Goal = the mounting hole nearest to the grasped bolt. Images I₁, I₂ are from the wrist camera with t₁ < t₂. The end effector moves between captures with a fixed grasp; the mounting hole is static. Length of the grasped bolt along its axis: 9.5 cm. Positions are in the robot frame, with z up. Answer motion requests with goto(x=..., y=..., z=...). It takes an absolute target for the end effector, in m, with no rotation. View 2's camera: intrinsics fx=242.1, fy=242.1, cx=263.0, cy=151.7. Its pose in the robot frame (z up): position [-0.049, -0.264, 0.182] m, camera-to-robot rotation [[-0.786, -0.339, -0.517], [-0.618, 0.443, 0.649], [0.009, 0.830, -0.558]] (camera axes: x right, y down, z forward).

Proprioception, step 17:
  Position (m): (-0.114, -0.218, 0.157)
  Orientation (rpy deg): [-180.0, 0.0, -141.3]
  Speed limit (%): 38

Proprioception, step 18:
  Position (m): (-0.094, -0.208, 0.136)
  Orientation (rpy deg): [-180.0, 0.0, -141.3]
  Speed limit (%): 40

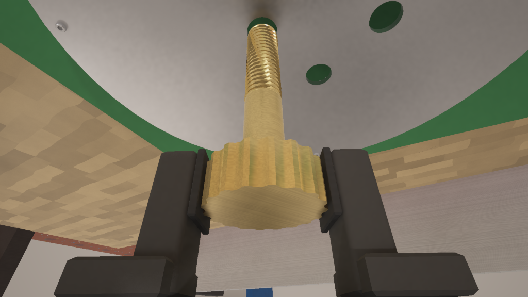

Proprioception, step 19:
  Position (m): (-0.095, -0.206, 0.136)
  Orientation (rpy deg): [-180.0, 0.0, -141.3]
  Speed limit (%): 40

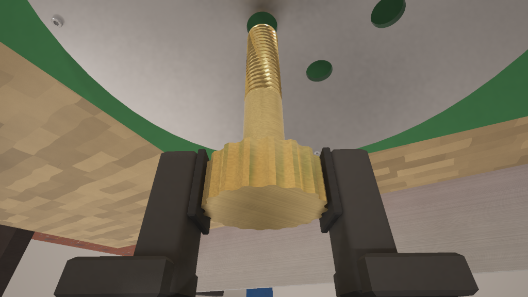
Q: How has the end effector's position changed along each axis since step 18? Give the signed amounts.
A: (-0.001, 0.002, 0.000)
